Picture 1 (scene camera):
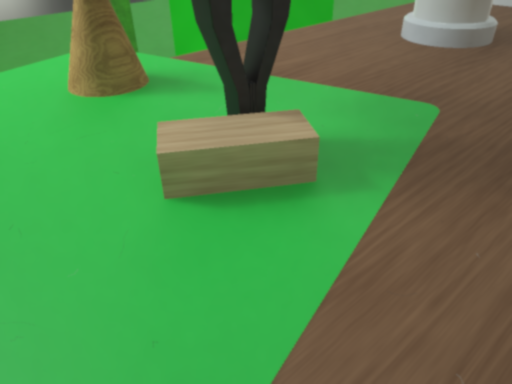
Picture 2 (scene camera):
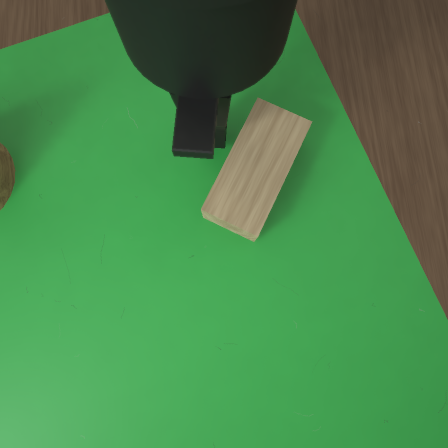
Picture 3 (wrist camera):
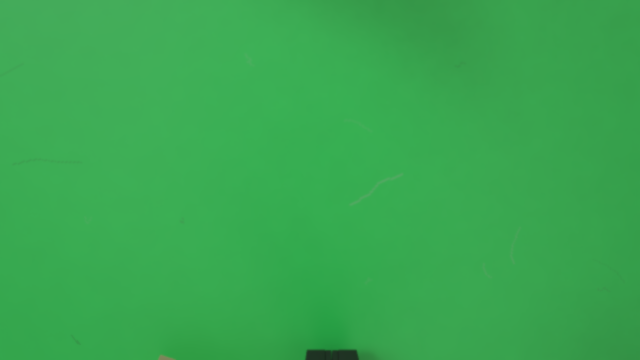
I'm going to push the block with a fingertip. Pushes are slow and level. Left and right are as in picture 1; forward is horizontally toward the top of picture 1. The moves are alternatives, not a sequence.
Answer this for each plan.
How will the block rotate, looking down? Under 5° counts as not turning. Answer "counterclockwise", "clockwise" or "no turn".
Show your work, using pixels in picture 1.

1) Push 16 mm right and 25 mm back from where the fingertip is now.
Center of mass: [236, 151]
Path: [246, 132] to [276, 152]
Looking along the push, its line passes 22 mm left of the center of mass.
Pushing on the left turns it clockwise.
Answer: clockwise

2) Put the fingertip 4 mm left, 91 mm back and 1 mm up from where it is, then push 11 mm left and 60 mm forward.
Center of mass: [236, 151]
Path: [231, 232] to [214, 157]
Looking along the push, its line passes 10 mm left of the center of mass.
Pushing on the left turns it clockwise.
Answer: clockwise
